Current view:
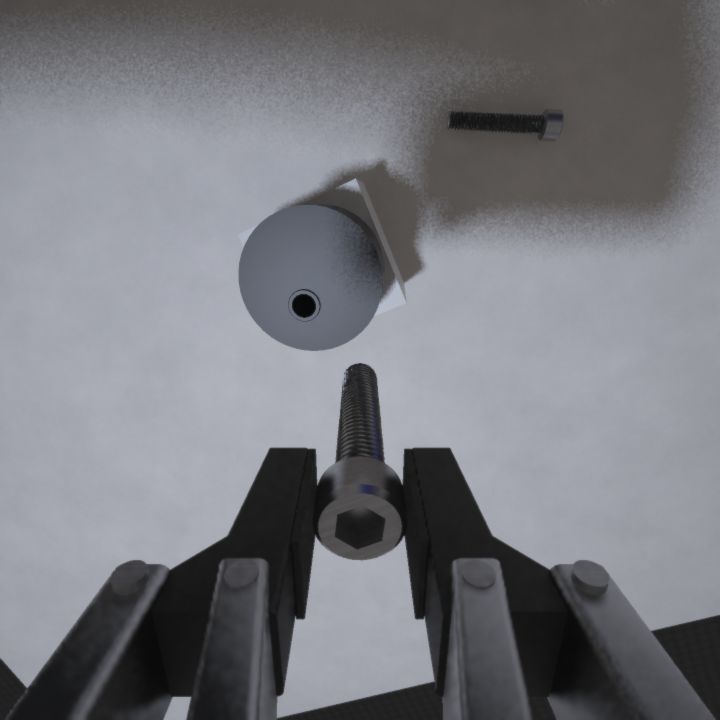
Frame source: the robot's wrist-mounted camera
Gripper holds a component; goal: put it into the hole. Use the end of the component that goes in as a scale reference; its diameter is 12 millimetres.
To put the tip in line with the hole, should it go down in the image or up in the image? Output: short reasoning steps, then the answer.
Tip at (359, 378), hole at (303, 305)
Gap along the axis ≈ 88.1 mm
Pushed straight in, it lands at (372, 316)
Its miss has a component of 9.8 px down in the image
Scale that way ≈ 1.87 px/mm
Offset = 9.8 / 1.87 = 5.2 mm
Answer: Up
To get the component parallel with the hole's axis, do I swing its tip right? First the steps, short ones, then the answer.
Tip at (359, 378)
50 mm back along its center line: (359, 461)
If it were straight, that would be at (345, 455)
The difference has a component of 14.9 px right
At about 4.17 px/mm, that's 14.9 / 4.17 = 3.6 mm
Its back end leans asin(3.6 / 50) = 4° that way, so its tip points left
Answer: Yes
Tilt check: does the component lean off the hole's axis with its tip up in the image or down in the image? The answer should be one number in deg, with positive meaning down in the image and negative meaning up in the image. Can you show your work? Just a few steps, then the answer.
Tip at (359, 378)
50 mm back along its center line: (359, 461)
If it were straight, that would be at (345, 455)
The difference has a component of 6.0 px down in the image
At about 3.65 px/mm, that's 6.0 / 3.65 = 1.6 mm
Its back end leans asin(1.6 / 50) = 2° that way, so its tip points up in the image
Answer: -2
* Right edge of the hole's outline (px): (316, 306)
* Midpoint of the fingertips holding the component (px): (359, 480)
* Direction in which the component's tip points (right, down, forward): [0.00, -0.36, 0.93]
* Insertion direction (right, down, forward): [0.07, -0.33, 0.94]
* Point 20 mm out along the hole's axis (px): (296, 314)
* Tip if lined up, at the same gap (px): (255, 361)
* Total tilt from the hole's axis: 5°
